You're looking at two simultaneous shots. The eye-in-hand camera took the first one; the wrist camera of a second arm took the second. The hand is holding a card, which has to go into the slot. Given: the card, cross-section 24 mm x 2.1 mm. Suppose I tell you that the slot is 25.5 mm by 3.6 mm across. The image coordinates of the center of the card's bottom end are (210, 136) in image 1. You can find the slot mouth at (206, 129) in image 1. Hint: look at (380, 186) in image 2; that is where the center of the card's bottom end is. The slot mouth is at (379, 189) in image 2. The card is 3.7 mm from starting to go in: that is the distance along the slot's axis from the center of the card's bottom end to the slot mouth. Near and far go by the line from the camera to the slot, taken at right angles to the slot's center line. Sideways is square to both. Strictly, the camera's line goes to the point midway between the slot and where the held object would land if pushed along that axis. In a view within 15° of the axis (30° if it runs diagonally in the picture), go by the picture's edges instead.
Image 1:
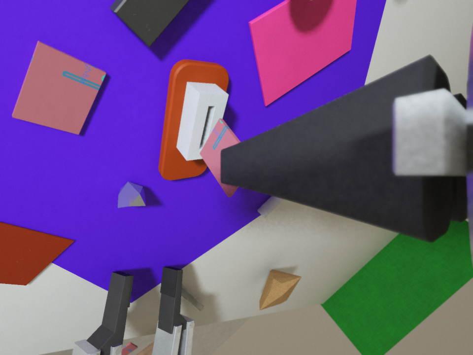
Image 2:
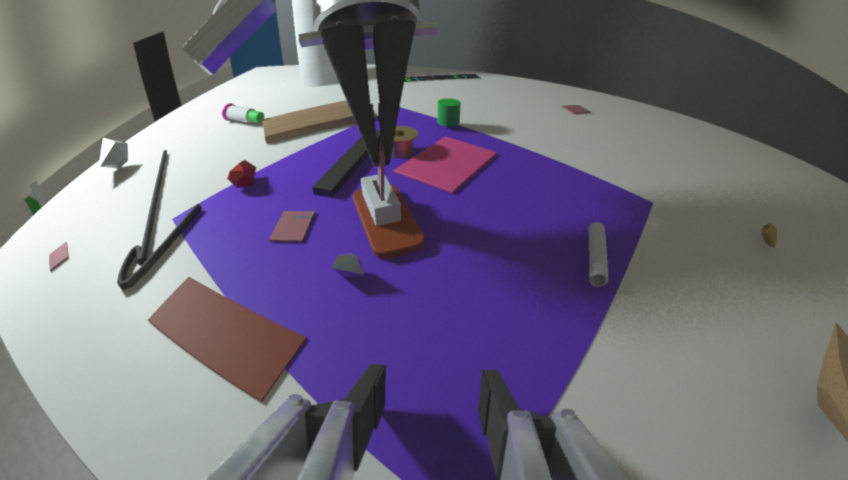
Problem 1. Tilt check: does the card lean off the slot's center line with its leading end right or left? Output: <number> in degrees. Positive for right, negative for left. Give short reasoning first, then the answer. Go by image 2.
Leading end at (380, 186)
30 mm back along its center line: (381, 149)
If it were straight, that would be at (377, 145)
The difference has a component of 3.2 px right
At about 1.68 px/mm, that's 3.2 / 1.68 = 1.9 mm
Its back end leans asin(1.9 / 30) = 4° that way, so its leading end points left
Final answer: -4
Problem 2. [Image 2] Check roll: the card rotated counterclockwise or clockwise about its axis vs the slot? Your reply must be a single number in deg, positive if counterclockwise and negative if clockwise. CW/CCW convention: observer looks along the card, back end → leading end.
-10
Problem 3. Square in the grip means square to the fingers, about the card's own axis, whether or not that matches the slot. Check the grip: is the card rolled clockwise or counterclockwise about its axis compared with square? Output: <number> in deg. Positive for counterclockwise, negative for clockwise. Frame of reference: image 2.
0
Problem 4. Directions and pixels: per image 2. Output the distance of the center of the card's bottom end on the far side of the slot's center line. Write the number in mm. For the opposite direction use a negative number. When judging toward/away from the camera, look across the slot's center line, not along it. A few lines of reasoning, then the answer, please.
Image 2: leading end at (380, 186), slot at (379, 189)
Image 1: leading end at (210, 136), slot at (206, 129)
Let g be the gap along the axis, d the offset away from image 2's camera, and s the offset to the right in image 2
s ≈ 1.2 mm
In image 2 it looks 1.8 mm out along the axis: 0.84 g + 0.55 d = 1.8
In image 1 it looks -1.4 mm across the axis (right is positive): 0.88 d + 0.47 s = -1.4
Solving: g = 3.6 mm, d = -2.2 mm
Final answer: -2.2
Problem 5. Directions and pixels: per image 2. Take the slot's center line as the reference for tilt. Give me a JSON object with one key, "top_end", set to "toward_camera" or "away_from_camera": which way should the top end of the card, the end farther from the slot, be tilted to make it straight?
{"top_end": "away_from_camera"}
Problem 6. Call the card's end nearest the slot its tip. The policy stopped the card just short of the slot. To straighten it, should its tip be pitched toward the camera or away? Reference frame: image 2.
Its tip should be pitched toward the camera.
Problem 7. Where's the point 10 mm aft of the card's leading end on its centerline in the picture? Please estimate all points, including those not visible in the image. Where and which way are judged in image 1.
(219, 149)
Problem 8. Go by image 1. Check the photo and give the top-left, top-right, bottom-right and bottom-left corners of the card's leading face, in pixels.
(219, 118), (222, 118), (202, 153), (199, 153)
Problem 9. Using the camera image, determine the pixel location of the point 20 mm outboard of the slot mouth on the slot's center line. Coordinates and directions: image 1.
(226, 149)
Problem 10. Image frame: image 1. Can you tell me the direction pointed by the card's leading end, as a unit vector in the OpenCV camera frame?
[-0.51, -0.72, 0.46]
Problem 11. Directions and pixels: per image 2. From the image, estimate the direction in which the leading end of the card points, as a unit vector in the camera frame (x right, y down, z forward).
[-0.08, 0.64, 0.76]
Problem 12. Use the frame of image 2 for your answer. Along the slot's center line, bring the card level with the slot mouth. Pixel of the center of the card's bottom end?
(381, 191)
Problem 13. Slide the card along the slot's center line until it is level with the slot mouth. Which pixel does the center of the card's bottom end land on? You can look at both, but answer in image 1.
(206, 133)
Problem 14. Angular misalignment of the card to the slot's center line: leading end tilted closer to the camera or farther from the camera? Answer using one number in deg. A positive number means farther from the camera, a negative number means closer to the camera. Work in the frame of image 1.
-8
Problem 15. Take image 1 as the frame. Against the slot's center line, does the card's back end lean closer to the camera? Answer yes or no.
no
